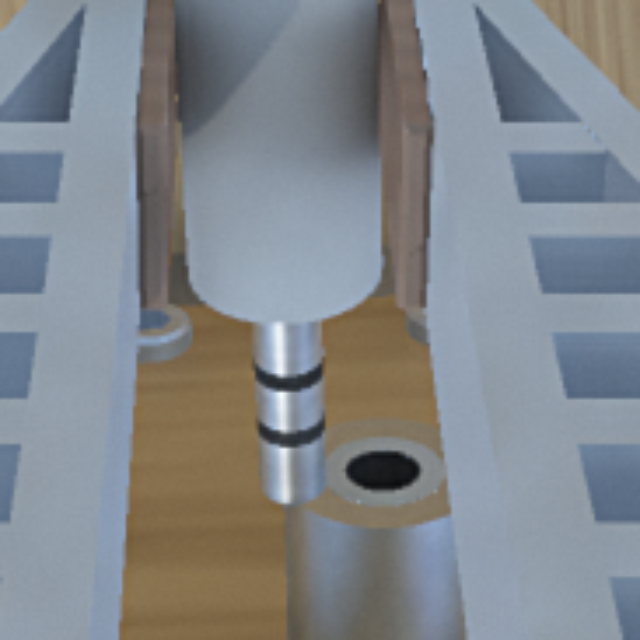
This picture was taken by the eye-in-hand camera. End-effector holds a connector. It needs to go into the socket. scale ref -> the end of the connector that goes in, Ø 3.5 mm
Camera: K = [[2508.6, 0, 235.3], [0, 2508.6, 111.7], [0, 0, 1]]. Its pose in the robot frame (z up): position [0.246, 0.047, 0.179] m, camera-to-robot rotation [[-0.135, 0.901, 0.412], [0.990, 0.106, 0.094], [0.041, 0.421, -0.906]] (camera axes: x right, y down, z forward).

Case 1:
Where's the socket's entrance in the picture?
[383, 471]

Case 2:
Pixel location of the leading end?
[293, 490]

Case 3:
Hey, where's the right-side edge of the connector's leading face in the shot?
[316, 490]

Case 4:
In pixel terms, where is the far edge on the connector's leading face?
[293, 476]

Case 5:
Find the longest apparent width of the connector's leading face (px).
46 px

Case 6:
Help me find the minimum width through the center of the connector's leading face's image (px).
29 px

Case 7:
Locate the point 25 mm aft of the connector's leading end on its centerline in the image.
[277, 76]

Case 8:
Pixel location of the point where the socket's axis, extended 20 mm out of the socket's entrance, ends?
[380, 140]

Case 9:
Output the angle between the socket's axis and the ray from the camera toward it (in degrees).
57 deg

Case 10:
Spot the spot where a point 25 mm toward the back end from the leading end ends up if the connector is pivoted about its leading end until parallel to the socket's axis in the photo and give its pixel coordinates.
[282, 56]

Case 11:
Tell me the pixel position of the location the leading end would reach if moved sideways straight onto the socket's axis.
[382, 443]

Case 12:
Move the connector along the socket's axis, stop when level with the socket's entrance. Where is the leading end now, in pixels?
[294, 518]

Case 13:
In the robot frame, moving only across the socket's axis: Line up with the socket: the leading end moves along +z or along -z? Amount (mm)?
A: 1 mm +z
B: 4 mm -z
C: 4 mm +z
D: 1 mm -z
B

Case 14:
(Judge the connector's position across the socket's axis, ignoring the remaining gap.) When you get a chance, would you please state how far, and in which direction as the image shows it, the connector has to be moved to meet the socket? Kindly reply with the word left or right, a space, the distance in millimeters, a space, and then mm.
right 5 mm

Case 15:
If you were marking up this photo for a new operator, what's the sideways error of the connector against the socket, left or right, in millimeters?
Left, 5 mm

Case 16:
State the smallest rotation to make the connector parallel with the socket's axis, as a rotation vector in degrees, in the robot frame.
[1, -5, -1]

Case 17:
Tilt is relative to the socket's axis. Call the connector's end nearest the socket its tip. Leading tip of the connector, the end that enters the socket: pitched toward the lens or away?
Away

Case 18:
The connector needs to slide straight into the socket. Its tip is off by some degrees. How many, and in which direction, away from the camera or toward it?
5 degrees, away from the camera.

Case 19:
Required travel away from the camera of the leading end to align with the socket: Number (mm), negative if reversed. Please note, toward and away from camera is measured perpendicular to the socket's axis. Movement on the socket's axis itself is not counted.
4

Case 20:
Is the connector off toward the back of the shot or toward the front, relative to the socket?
Toward the front

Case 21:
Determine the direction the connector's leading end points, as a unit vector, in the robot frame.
[0.98, 0.18, -0.08]

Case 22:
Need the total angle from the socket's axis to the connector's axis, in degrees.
5 deg
